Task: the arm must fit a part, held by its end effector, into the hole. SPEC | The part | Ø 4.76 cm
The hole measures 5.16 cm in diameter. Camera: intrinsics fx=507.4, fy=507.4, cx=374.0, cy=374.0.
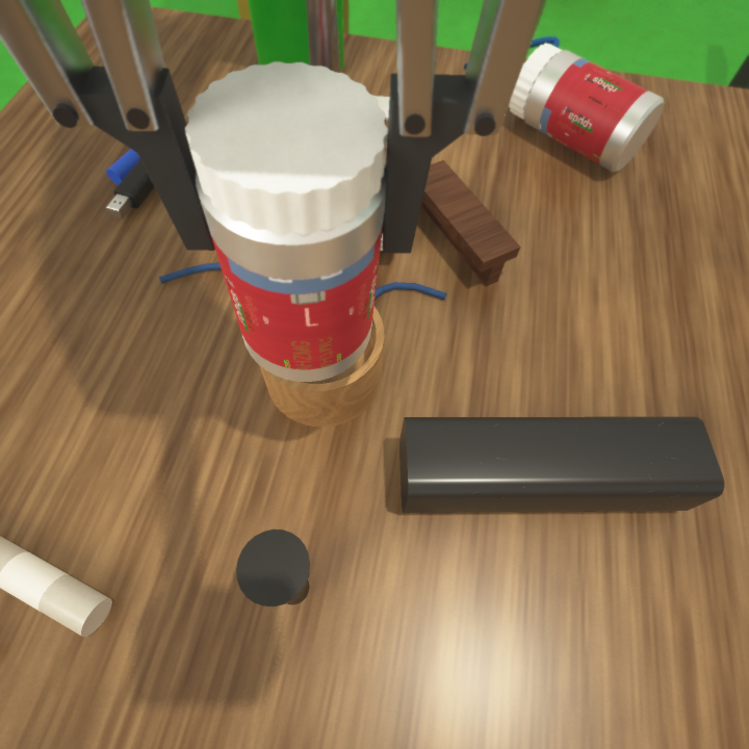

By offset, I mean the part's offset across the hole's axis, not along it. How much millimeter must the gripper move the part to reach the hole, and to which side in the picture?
4 mm to the right
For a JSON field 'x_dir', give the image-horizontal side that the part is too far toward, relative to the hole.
left
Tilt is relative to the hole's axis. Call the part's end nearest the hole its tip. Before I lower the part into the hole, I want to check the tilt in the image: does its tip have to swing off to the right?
Yes
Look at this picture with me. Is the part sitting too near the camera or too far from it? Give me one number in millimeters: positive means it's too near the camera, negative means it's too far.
+18 mm
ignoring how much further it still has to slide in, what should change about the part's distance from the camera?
make it farther
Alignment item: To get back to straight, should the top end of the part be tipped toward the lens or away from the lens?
The top end should be tipped 2° away from the lens.
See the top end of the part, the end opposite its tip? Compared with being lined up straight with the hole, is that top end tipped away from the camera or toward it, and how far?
Toward the camera, 2 degrees.
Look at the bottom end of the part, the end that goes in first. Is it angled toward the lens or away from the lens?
away
